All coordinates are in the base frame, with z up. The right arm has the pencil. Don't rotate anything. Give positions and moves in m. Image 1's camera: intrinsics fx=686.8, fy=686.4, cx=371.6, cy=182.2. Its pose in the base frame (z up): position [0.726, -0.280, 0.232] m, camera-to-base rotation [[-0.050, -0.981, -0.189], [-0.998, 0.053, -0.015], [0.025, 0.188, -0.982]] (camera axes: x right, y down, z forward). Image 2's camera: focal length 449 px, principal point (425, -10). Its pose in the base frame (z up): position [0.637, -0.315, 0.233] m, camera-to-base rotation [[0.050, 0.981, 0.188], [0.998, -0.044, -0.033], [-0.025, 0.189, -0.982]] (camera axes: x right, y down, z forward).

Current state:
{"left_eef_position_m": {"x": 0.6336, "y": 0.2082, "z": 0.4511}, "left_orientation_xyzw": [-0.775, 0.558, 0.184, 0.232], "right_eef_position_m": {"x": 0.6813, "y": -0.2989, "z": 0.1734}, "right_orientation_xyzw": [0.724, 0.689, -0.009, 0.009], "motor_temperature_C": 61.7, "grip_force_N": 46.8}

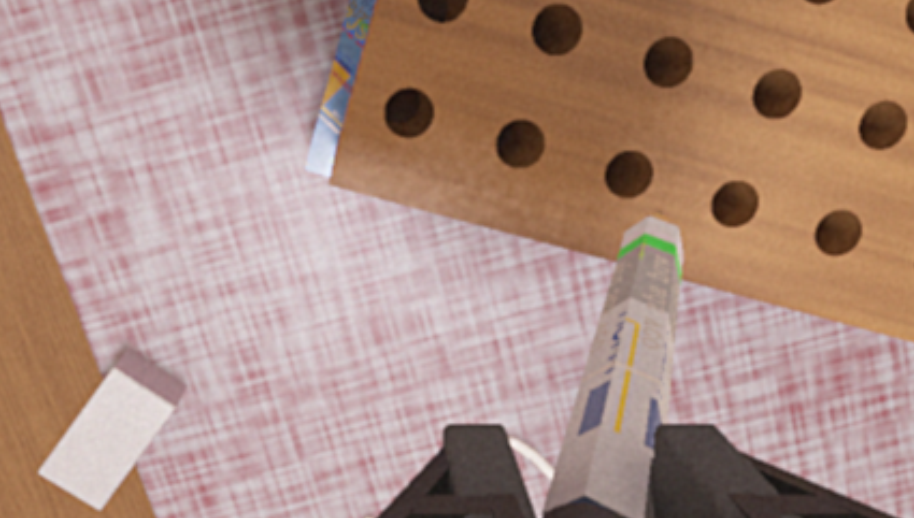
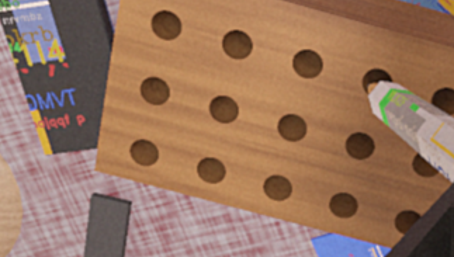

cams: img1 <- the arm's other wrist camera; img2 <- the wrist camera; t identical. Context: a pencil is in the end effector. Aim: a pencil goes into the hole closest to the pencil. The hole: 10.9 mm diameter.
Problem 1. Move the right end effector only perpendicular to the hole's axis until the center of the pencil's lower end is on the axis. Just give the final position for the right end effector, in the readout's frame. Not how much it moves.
{"x": 0.6866, "y": -0.2986, "z": 0.1734}
